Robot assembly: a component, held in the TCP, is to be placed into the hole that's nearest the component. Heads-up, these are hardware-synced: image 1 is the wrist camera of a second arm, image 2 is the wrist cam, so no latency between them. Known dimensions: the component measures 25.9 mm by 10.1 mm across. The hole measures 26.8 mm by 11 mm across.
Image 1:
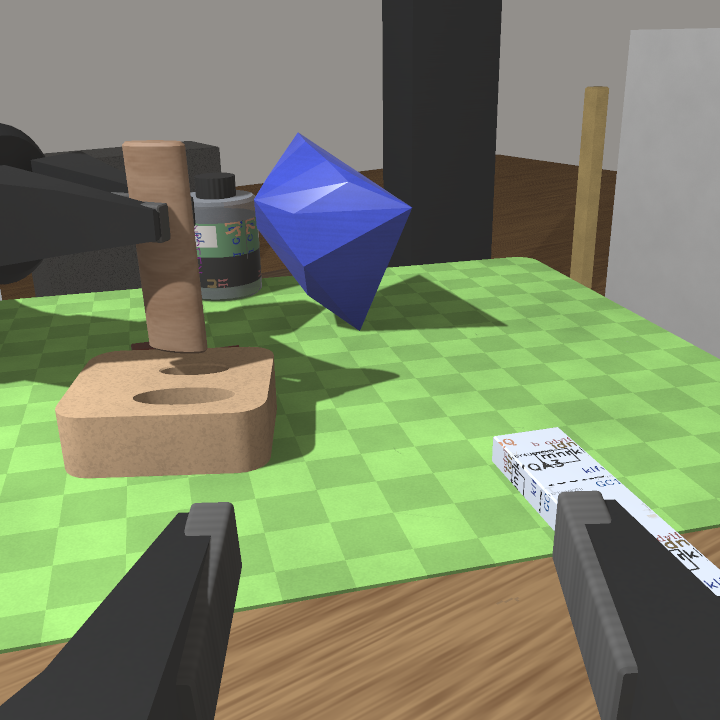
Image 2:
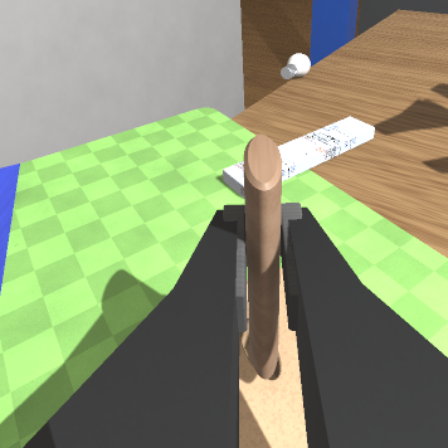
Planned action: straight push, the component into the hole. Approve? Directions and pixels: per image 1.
Not yet. Roll the component 23° counterclockwise, as seen from its upper end. Shift the component 5.3 mm right and 1.4 mm towards the camera. Then guide it straight in.
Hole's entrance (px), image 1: [194, 369]
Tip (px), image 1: [178, 349]
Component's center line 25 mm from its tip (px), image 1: [171, 288]
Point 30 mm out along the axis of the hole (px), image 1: [187, 297]
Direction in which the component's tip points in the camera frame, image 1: [0.04, 0.93, 0.37]
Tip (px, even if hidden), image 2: [263, 344]
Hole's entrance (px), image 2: [259, 346]
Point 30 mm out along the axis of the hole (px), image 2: [257, 291]
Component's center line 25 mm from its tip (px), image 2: [263, 297]
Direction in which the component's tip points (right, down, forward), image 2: [0.03, 0.87, 0.50]
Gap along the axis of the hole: 8.5 mm
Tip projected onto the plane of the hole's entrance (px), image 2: [264, 359]
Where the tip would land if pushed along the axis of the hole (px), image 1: [180, 369]
